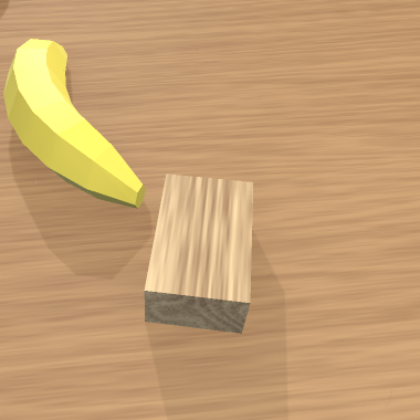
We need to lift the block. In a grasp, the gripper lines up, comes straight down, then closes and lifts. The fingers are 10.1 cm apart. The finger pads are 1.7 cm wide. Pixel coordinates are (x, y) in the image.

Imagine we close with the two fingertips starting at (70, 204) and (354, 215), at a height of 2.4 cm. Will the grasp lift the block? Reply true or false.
false
